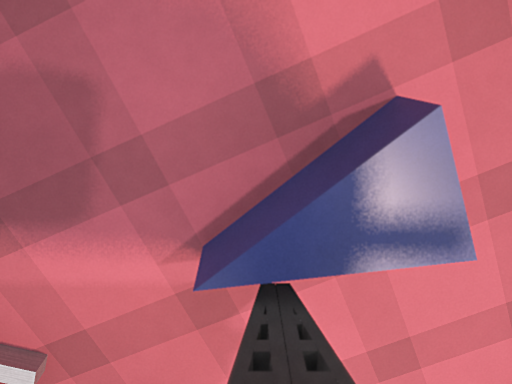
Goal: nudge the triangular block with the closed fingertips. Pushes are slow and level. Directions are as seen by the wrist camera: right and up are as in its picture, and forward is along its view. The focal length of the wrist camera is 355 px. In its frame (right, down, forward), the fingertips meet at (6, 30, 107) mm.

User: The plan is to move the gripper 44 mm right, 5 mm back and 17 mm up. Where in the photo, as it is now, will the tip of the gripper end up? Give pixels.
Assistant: (428, 240)

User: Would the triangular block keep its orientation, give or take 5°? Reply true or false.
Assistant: false

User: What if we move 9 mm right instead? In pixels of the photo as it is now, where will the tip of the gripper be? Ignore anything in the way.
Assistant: (306, 293)
